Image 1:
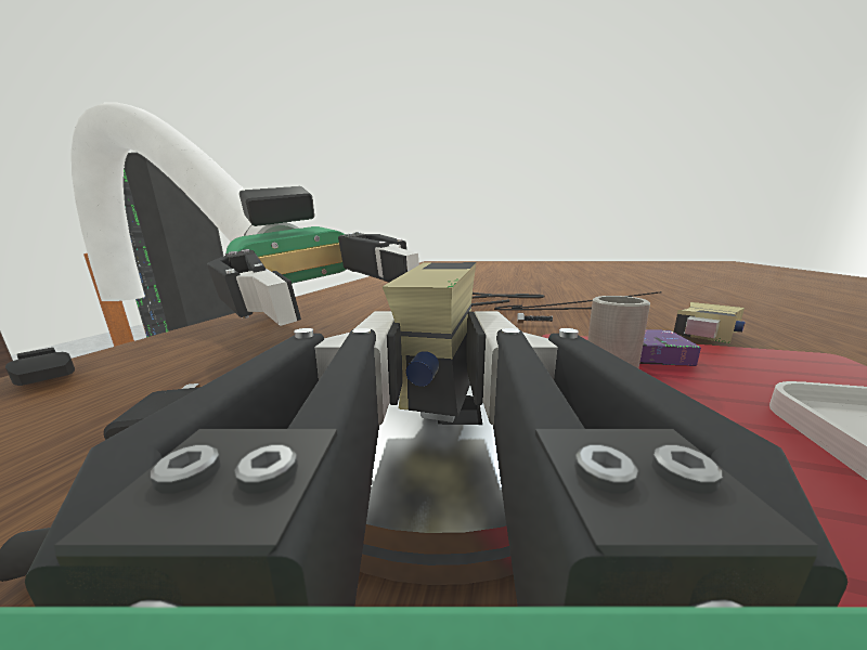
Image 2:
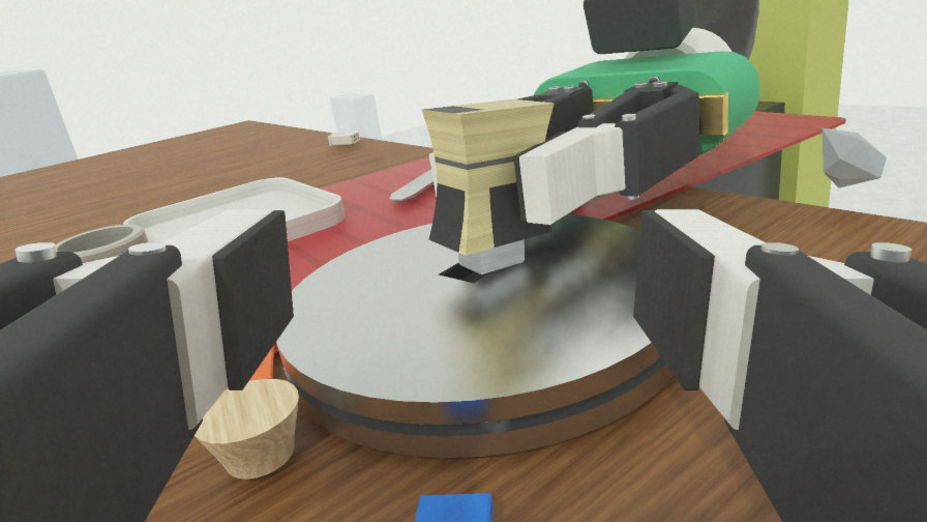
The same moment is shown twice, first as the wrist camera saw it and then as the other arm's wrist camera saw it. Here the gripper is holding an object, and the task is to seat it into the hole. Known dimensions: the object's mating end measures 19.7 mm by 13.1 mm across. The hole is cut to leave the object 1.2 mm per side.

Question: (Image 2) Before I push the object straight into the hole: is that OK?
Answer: Not yet. Swing the object's tail end 6° left and 3° to the near side, pivoting on its bottom. Roll it 14° counterclockwise, as seen from its tail end. Shift the object 5.7 mm left and 3.6 mm to the far side. Then push it straight in.

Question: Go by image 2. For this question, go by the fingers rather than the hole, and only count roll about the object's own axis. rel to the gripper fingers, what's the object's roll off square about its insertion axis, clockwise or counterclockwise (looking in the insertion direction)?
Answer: clockwise

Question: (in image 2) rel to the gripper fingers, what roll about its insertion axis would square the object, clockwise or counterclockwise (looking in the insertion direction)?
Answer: counterclockwise
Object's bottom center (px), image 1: (443, 406)
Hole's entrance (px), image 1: (459, 408)
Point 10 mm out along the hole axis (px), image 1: (459, 387)
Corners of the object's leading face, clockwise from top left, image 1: (436, 392), (463, 395), (452, 422), (422, 418)
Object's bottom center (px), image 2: (491, 263)
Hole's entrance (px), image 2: (476, 266)
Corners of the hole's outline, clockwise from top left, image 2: (440, 274), (478, 251), (510, 258), (473, 281)
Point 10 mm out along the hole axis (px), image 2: (472, 240)
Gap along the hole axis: 1.7 mm
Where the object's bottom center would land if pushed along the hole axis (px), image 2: (492, 268)
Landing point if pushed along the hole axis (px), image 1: (443, 410)

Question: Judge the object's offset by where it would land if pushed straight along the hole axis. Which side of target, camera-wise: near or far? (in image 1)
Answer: Near.

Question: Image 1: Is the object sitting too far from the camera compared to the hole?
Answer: No

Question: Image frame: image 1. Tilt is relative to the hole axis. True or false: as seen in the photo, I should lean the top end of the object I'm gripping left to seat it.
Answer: False

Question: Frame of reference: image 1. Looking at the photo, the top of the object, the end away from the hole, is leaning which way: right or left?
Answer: left

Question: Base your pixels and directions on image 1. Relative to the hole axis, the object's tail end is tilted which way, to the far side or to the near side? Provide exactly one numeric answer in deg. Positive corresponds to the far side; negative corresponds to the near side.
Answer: -6

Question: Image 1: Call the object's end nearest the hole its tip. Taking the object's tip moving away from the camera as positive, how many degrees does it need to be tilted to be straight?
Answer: -6°
